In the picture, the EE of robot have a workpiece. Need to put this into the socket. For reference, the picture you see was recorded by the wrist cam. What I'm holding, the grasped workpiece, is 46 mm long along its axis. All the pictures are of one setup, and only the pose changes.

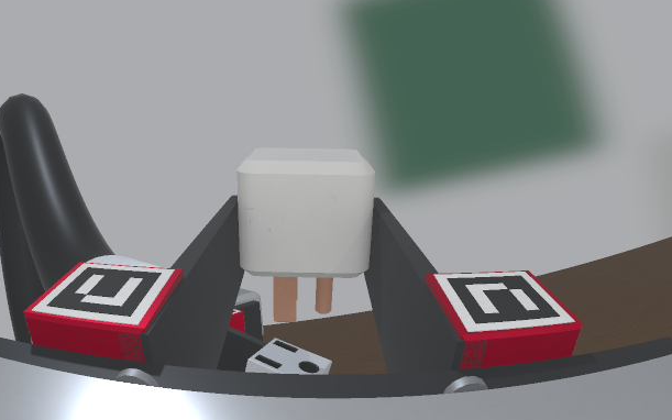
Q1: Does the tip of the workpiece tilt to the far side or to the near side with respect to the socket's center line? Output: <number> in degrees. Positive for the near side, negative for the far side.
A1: -7
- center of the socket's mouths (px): x=291, y=359
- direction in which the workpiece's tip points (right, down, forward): [0.00, 0.97, 0.26]

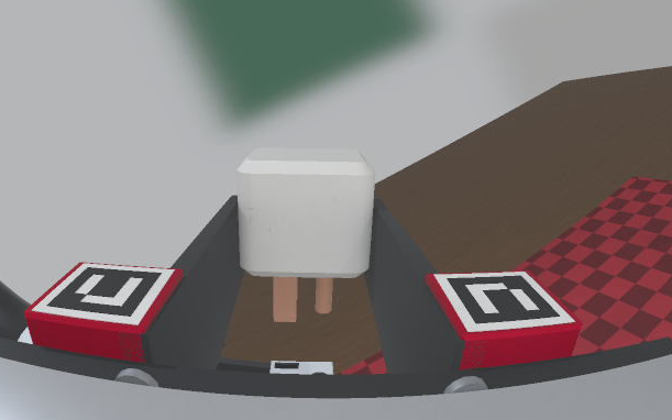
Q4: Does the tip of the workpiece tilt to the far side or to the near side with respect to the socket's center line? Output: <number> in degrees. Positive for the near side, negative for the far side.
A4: 0
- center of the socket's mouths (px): x=301, y=377
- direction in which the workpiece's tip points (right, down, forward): [0.00, 0.97, 0.26]

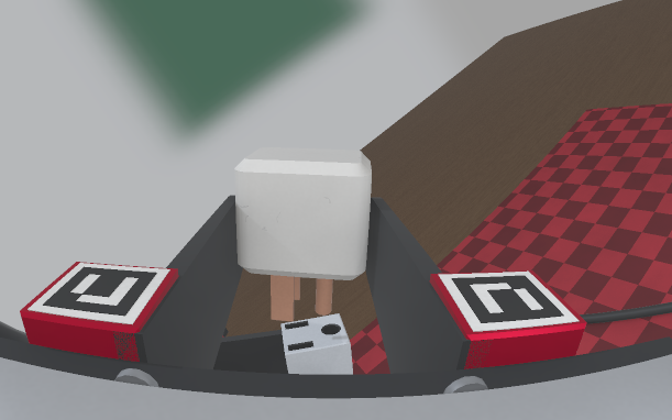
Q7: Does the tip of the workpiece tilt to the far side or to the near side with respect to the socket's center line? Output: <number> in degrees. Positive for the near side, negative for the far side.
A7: 0
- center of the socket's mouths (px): x=313, y=332
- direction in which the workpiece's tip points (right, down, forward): [0.00, 0.97, 0.26]

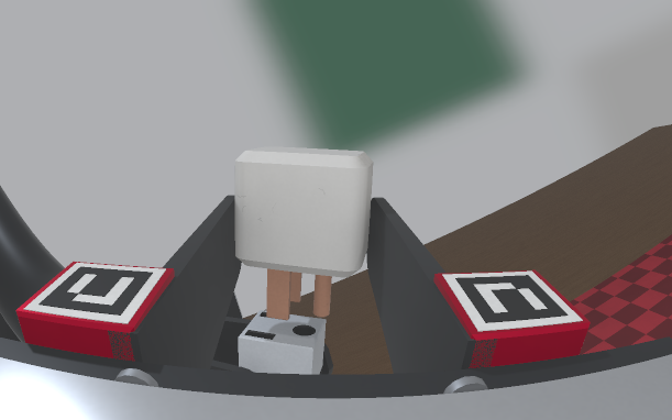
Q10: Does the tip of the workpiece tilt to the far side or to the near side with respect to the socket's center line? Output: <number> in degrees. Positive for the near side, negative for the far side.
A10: 0
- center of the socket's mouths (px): x=284, y=327
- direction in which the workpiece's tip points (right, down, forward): [-0.03, 0.98, 0.17]

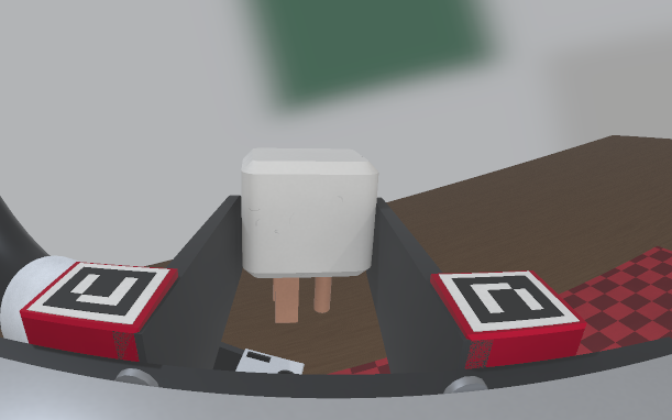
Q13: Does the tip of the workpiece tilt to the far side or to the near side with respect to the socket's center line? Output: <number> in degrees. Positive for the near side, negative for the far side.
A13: 1
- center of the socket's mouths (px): x=269, y=372
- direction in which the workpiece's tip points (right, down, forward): [-0.02, 0.97, 0.26]

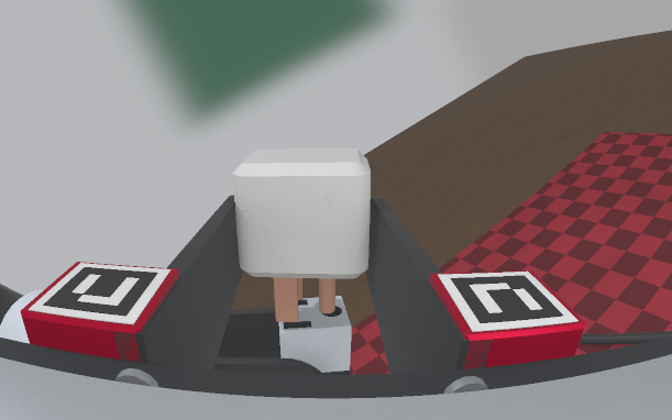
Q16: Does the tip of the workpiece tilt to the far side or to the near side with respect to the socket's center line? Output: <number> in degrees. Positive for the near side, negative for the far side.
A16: 1
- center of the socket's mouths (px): x=312, y=312
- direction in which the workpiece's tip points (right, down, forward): [0.04, 0.96, 0.27]

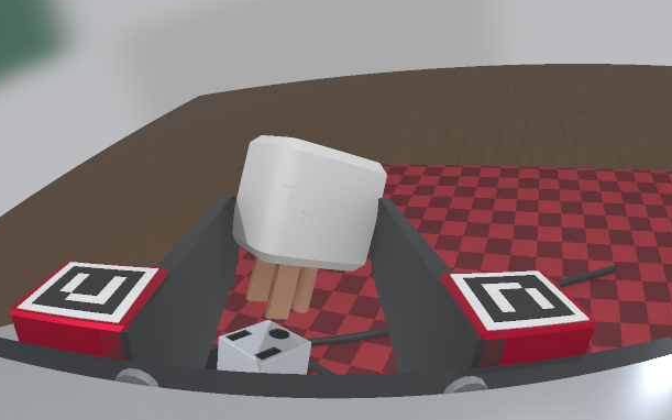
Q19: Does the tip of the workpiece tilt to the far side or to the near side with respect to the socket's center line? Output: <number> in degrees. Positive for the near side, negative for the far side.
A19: 7
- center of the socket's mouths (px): x=265, y=339
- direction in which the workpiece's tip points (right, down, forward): [-0.23, 0.97, 0.05]

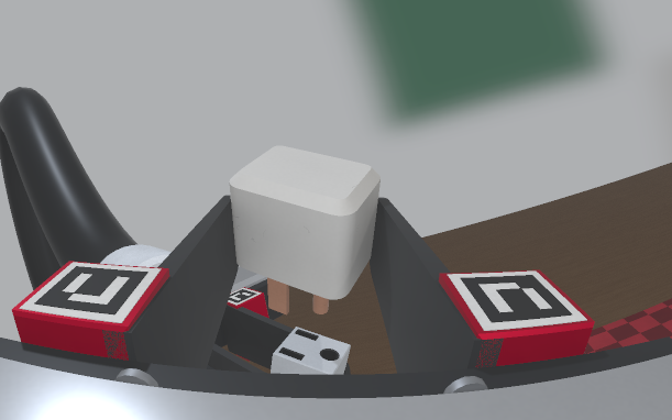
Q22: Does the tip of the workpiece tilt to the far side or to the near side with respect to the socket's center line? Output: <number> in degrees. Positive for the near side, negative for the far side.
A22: -13
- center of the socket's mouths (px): x=313, y=348
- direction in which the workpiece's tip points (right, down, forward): [0.01, 0.87, 0.50]
